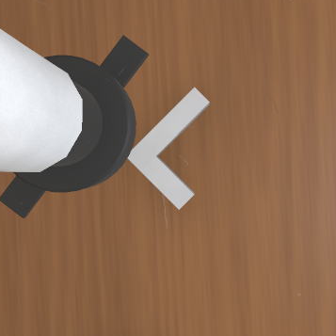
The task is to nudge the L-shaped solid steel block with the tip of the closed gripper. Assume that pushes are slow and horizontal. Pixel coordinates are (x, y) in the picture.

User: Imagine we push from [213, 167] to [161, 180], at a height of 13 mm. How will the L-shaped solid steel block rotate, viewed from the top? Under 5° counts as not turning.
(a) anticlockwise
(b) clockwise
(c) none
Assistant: b
